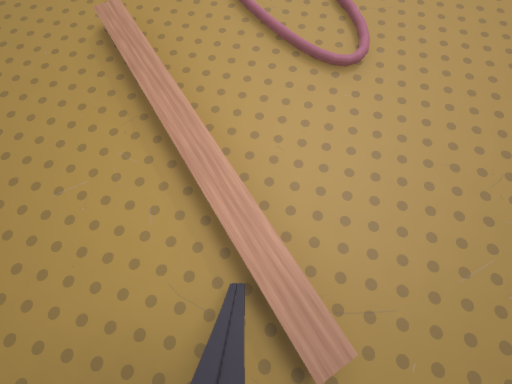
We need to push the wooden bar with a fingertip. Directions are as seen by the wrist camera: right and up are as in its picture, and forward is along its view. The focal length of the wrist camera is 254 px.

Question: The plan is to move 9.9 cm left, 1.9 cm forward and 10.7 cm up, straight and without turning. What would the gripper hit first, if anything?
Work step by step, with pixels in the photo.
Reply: Path of the gripper's tip: [237, 289] to [36, 53]
Height above the table: 0.6 cm to 3.1 cm
Nothing is in the way.
Answer: Nothing
